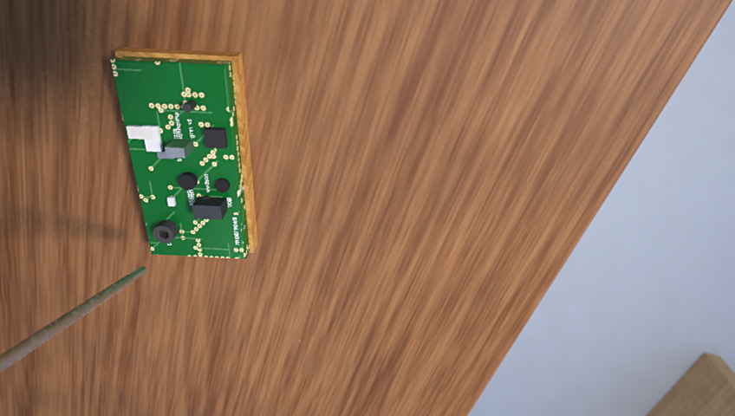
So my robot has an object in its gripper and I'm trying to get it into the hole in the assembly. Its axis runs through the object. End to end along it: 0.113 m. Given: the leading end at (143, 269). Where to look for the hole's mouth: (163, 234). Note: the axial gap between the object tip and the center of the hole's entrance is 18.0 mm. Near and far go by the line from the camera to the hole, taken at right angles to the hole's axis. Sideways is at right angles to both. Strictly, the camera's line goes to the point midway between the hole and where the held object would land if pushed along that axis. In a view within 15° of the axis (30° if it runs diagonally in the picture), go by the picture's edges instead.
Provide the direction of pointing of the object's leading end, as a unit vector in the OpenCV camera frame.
[0.00, -0.17, 0.98]

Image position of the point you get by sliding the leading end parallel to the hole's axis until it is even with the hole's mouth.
(164, 241)

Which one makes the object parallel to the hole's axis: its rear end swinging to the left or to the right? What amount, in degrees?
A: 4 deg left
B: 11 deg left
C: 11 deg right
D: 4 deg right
C

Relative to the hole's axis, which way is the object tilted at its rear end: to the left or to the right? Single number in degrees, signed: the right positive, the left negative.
-11

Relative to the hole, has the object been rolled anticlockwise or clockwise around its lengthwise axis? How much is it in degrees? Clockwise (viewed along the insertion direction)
Unclear from this view: somewhere between 11 deg clockwise and 24 deg anticlockwise. A closer look or another angle would help.

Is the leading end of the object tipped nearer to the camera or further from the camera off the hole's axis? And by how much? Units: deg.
Further, 15 deg

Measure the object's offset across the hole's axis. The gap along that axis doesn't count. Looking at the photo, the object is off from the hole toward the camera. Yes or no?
No
